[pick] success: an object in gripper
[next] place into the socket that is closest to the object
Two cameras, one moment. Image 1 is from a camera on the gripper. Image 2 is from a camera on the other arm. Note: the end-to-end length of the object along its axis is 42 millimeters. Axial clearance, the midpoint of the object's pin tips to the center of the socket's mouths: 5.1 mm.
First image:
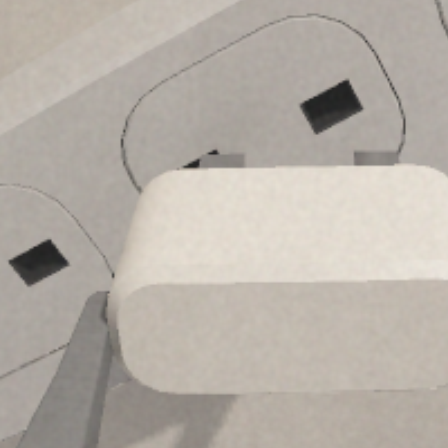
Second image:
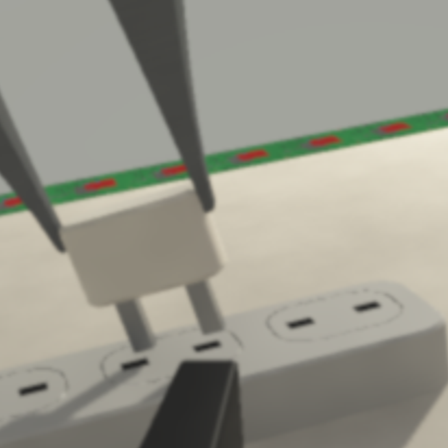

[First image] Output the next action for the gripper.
Swing the object's back end 9.0 deg right and 5.1 deg away from the camera, pivoting on its leading end. Turn it 25.5 deg counterclockwise, as seen from its back end. Shift the object 0.0036 m left and 0.0024 m towards the camera. Then slide it straight in.
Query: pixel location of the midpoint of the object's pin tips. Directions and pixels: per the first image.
(299, 163)
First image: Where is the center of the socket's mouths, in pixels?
(266, 141)
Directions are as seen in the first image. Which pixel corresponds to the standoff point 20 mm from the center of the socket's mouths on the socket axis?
(288, 212)
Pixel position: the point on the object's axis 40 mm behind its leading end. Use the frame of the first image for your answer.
(299, 329)
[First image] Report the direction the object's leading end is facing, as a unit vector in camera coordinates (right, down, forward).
[0.00, -0.42, 0.91]
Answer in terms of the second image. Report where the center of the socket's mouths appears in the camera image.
(171, 355)
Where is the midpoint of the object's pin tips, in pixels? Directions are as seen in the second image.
(180, 340)
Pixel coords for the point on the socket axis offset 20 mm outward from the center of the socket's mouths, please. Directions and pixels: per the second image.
(157, 292)
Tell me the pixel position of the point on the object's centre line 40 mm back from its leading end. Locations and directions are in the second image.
(130, 210)
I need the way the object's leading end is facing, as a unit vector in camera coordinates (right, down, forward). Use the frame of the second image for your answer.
[0.28, 0.88, 0.38]
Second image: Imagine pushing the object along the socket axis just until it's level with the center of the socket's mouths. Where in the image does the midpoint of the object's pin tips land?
(183, 356)
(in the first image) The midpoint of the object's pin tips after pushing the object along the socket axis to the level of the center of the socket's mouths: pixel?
(293, 147)
